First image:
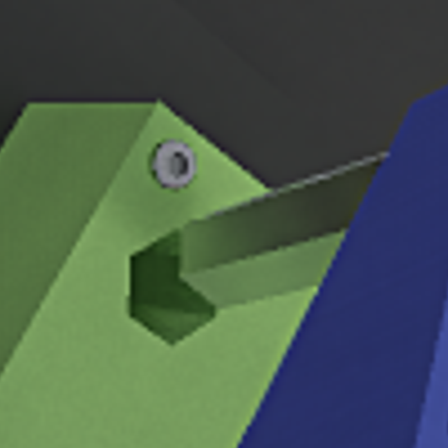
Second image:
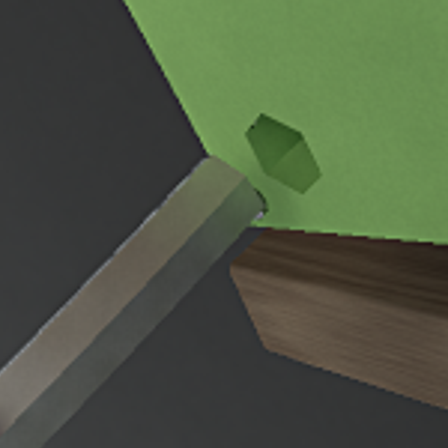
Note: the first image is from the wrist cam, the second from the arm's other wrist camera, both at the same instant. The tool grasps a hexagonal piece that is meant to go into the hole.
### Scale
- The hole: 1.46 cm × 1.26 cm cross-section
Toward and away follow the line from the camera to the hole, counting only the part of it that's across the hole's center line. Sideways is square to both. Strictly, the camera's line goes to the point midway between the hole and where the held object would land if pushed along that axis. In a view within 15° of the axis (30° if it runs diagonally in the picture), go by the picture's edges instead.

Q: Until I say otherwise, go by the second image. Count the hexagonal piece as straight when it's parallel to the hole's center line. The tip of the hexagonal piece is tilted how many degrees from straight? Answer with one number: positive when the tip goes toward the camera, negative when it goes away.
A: +11°
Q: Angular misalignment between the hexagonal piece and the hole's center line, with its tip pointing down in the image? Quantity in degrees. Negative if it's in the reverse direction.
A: -5
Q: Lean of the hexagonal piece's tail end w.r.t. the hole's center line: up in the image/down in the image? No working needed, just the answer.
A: down
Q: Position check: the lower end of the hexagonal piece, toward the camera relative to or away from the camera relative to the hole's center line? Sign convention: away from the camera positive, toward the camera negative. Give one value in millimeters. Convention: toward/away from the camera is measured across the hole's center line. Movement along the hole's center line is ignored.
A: 4.3
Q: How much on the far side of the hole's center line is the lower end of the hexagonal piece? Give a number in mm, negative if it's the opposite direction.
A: 4.3
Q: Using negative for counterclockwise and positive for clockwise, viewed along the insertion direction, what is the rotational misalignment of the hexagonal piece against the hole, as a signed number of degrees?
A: +7°
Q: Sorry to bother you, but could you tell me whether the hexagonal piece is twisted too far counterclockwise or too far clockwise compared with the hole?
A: Clockwise
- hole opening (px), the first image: (173, 287)
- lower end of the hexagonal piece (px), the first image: (221, 258)
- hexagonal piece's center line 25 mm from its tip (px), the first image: (335, 225)
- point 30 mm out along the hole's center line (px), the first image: (321, 308)
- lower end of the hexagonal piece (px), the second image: (232, 183)
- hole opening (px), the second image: (282, 154)
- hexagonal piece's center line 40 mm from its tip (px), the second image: (44, 383)
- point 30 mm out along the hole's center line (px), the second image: (144, 281)
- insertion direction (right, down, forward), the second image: [0.73, -0.58, 0.37]
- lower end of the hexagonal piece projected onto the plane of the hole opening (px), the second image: (262, 155)
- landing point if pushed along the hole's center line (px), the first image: (189, 254)
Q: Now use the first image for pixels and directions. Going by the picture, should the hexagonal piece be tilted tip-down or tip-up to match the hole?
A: tip-up
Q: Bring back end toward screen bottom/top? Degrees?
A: Toward screen bottom, 11°
